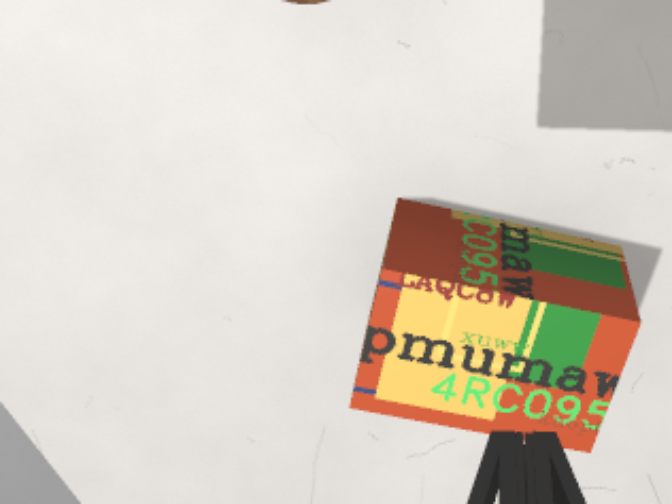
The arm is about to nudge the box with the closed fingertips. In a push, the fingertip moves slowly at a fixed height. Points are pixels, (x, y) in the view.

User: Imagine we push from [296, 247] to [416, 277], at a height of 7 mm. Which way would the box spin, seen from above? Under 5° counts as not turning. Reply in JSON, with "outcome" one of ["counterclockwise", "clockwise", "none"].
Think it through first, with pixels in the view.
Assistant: In the view, it goes mostly right.
The center of mass is at [492, 323]. Projected to the push's height, it's at [492, 297].
The push's line passes through the center of mass.
Pushing right, through the center of mass, slides it with almost no turn.
Answer: {"outcome": "none"}
